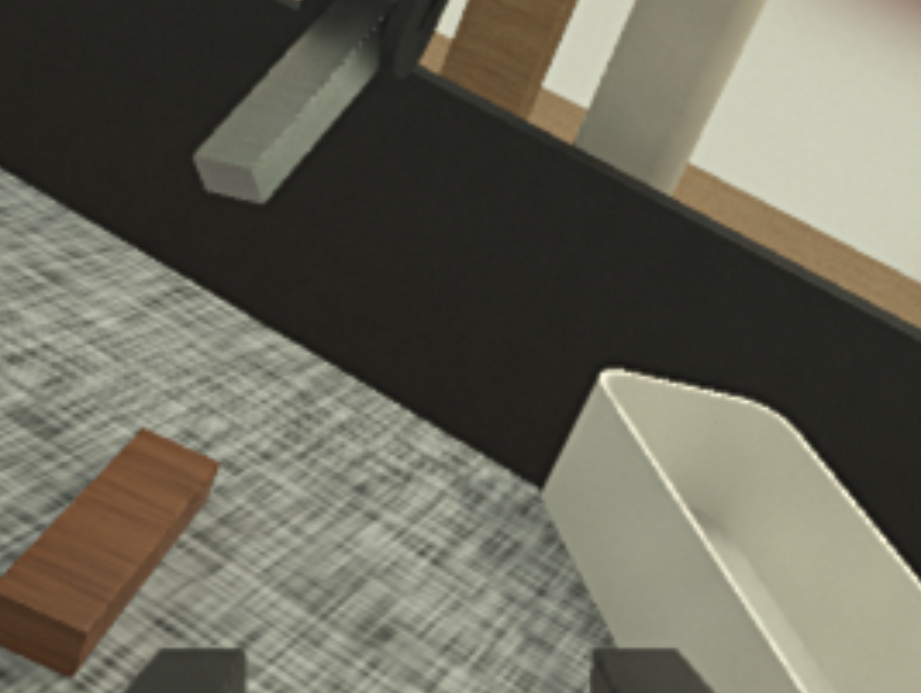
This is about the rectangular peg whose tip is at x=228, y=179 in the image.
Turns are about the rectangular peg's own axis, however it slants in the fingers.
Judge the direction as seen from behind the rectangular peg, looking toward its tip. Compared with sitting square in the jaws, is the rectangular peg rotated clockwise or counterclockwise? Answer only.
Clockwise
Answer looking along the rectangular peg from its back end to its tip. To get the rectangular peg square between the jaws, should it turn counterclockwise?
Yes
